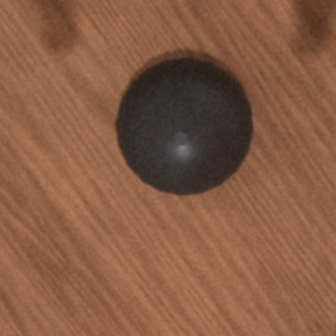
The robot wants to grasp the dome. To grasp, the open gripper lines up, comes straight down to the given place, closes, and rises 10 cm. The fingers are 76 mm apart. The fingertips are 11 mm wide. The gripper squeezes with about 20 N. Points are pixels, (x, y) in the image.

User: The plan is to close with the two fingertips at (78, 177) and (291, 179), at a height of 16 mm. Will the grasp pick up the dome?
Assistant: No.
